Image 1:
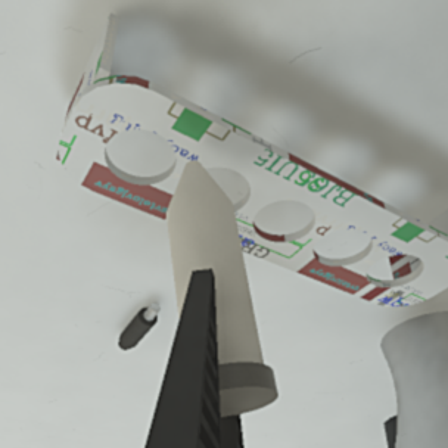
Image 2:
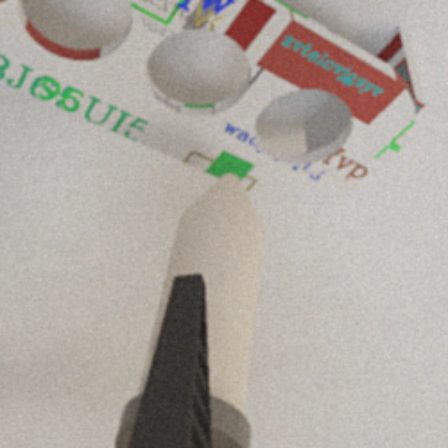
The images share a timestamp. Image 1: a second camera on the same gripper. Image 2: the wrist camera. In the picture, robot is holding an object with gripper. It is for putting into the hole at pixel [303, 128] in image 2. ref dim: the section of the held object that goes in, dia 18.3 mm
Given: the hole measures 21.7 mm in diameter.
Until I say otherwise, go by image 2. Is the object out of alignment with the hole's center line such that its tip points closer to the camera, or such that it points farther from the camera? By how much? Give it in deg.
Farther, 7 deg

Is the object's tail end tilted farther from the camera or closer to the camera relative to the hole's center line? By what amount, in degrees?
Closer, 7 deg

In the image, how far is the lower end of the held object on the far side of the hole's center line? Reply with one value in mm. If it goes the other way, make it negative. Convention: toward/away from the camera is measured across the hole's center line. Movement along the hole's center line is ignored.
+4

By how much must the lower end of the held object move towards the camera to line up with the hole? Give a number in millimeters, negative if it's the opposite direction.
+4
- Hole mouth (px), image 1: (140, 158)
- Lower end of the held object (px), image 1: (192, 166)
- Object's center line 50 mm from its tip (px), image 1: (218, 326)
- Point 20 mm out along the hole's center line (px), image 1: (135, 207)
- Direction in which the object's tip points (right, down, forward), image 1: [-0.14, -0.88, 0.45]
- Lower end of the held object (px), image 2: (230, 181)
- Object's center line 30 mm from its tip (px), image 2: (212, 280)
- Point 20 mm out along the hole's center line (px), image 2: (310, 195)
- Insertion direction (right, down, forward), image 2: [0.00, -0.83, 0.55]
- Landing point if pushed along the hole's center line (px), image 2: (229, 149)
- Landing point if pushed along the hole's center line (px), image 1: (193, 142)

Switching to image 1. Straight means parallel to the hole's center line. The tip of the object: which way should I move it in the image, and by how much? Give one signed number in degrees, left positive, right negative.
-9°

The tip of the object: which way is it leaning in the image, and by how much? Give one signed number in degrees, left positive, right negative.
9°

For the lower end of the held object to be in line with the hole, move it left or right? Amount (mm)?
Left, 15 mm

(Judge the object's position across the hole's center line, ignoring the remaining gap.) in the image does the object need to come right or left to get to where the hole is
left
